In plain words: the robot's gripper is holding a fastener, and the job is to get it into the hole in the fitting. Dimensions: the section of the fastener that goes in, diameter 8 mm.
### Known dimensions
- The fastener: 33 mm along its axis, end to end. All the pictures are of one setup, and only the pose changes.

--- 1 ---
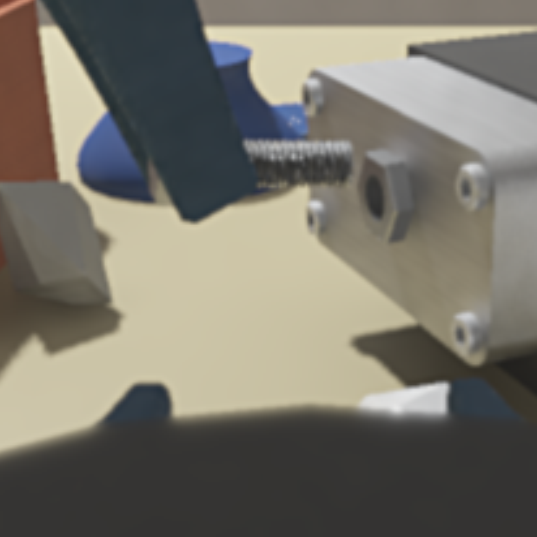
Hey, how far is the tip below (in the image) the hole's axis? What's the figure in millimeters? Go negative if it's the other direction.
-6
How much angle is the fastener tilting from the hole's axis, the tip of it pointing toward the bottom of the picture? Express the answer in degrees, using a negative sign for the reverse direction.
8
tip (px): (347, 164)
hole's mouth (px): (374, 198)
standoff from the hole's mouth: 5 mm

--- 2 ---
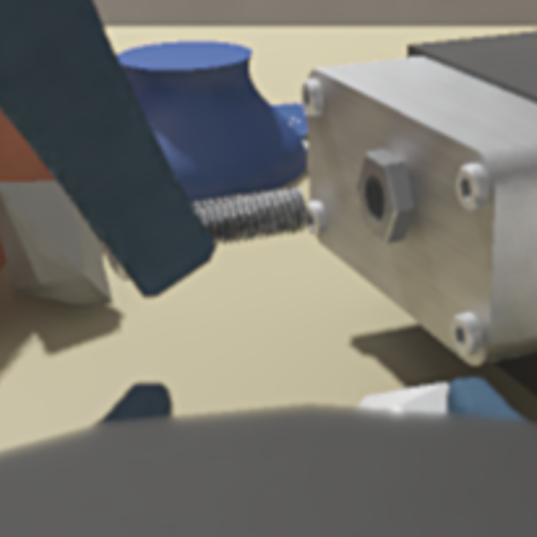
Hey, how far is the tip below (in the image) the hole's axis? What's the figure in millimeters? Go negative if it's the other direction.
0
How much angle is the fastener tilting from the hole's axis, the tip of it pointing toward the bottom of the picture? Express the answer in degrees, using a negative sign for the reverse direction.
0
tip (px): (300, 209)
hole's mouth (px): (374, 198)
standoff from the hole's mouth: 14 mm

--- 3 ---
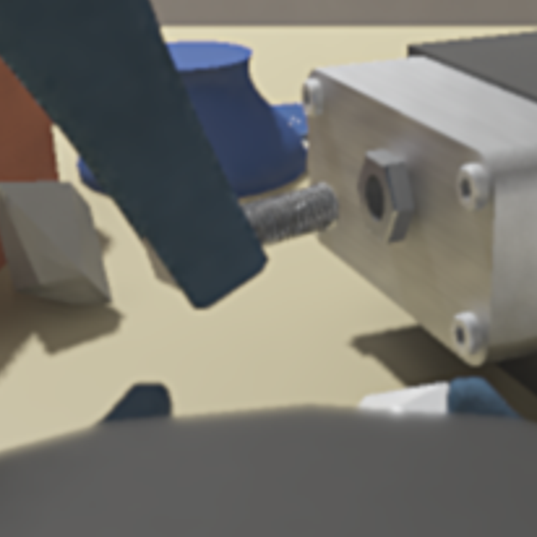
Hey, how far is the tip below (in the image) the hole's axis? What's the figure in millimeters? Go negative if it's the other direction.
0
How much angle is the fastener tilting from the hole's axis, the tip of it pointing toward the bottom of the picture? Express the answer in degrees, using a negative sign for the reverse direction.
-6
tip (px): (325, 205)
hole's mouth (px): (374, 198)
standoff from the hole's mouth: 9 mm

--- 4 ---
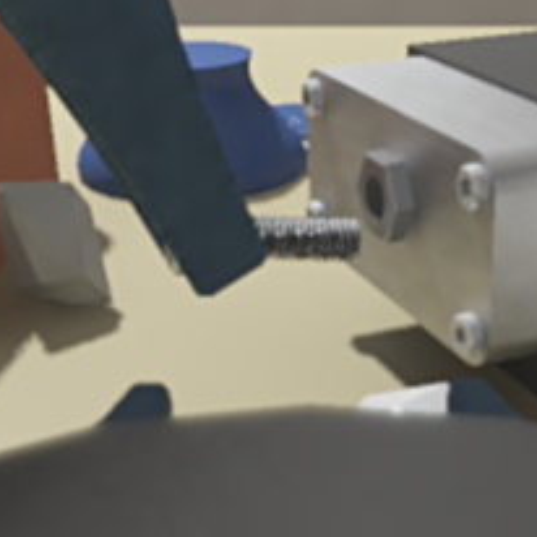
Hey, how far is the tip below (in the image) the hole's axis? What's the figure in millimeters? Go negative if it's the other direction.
7
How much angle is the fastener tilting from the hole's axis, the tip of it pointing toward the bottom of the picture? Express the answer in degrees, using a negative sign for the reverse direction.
11
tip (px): (354, 240)
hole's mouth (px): (374, 198)
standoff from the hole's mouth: 3 mm
